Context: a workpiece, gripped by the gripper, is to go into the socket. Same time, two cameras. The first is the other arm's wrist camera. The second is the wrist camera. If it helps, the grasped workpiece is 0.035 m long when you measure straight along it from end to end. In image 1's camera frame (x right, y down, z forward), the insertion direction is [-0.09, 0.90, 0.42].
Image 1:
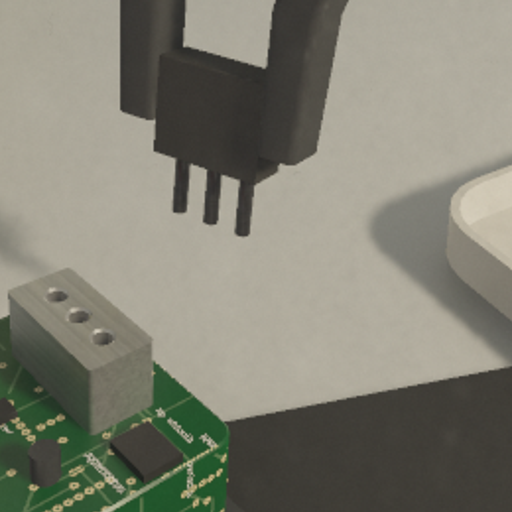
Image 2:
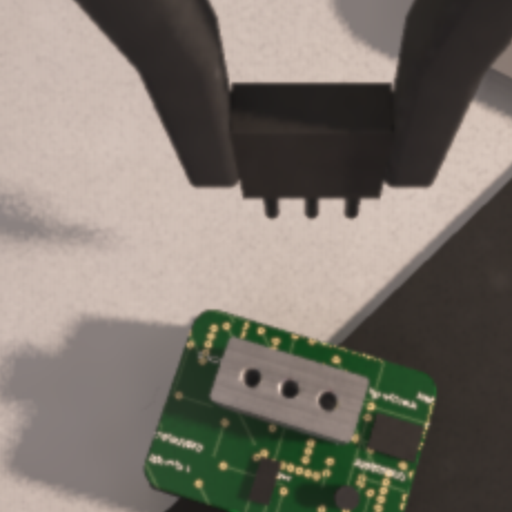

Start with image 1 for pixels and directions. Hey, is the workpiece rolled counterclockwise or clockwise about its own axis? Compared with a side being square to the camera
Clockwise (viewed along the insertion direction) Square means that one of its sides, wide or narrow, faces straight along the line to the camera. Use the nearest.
clockwise
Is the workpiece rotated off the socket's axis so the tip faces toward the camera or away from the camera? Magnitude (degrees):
toward, 5°
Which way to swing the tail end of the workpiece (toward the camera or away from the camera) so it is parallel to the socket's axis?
toward
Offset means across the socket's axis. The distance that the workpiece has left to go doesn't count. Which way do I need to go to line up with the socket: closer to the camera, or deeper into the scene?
Closer to the camera.
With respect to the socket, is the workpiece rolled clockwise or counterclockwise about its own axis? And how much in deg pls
counterclockwise, 17°
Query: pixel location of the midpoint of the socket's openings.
[78, 315]
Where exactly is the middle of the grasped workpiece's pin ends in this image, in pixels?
[210, 221]
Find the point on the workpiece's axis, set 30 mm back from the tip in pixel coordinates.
[221, 87]
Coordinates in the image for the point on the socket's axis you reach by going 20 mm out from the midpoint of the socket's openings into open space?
[75, 222]
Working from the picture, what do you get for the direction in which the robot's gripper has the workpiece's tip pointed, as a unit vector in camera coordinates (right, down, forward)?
[-0.12, 0.93, 0.33]
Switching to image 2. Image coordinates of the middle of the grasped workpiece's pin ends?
[311, 212]
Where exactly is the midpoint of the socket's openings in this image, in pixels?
[289, 389]
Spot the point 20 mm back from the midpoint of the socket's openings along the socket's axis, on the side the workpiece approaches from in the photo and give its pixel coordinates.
[287, 374]
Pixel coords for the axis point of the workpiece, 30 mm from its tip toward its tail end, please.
[311, 125]
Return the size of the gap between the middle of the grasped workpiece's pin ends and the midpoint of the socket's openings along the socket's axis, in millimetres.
4.3 mm
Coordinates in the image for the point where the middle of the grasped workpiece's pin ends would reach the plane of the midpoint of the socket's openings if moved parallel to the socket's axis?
[311, 219]
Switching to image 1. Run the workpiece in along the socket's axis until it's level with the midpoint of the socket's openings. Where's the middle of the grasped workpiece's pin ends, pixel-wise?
[209, 238]
